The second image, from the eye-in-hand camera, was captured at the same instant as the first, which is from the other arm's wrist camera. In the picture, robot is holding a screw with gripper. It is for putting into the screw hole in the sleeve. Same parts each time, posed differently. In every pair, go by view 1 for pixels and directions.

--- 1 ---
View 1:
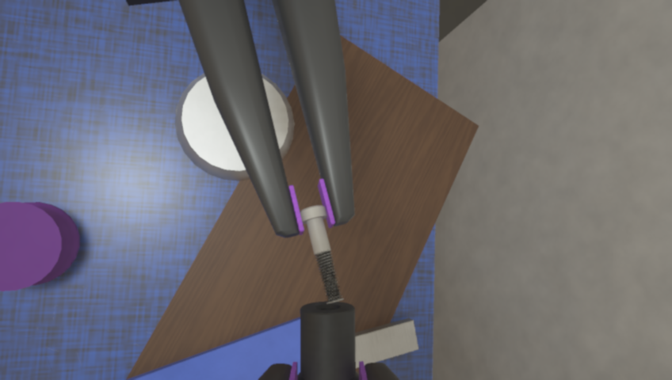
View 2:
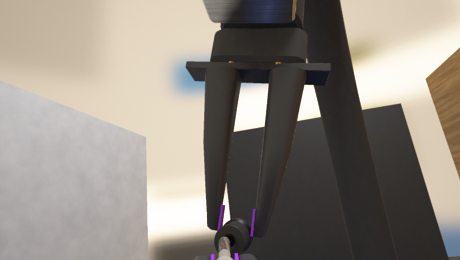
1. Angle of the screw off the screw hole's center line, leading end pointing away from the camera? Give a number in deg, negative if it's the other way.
-10.5
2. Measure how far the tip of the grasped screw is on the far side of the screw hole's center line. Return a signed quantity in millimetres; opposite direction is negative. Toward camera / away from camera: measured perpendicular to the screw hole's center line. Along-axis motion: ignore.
0.3
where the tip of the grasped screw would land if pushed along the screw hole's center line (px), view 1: (335, 306)

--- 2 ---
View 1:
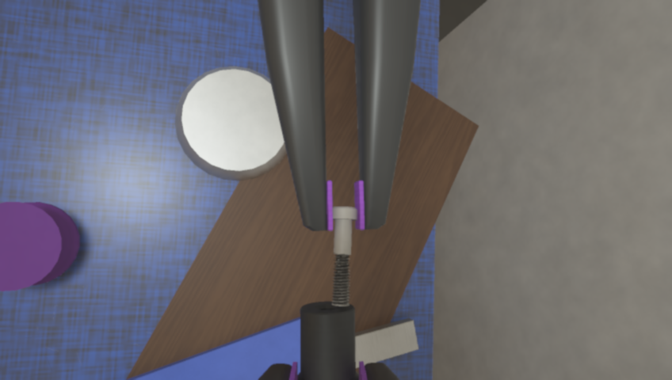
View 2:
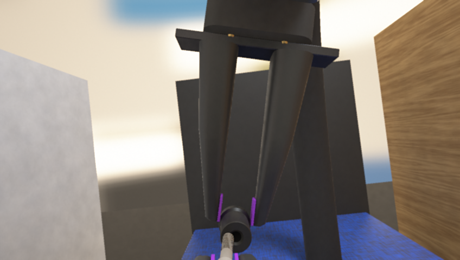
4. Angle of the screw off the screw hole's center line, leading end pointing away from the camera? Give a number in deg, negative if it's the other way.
-4.6
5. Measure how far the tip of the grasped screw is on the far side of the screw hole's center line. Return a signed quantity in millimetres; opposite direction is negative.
0.5
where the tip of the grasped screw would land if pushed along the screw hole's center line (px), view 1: (340, 306)

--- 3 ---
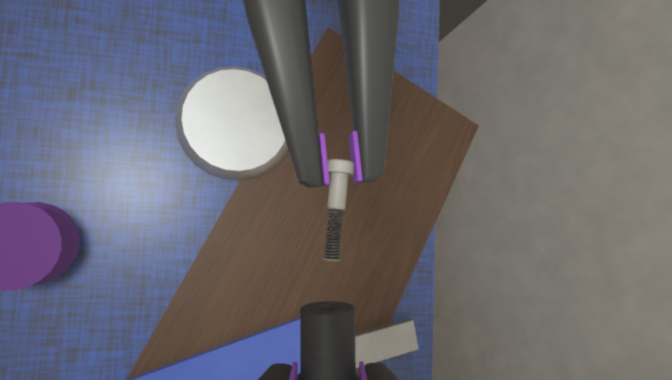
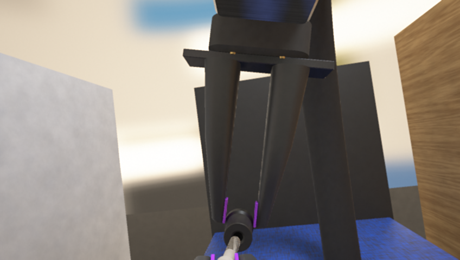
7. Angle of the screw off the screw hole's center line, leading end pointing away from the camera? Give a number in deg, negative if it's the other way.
-1.0
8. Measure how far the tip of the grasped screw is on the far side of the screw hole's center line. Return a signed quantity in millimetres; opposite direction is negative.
-3.5
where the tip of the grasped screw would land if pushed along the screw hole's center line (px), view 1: (331, 309)
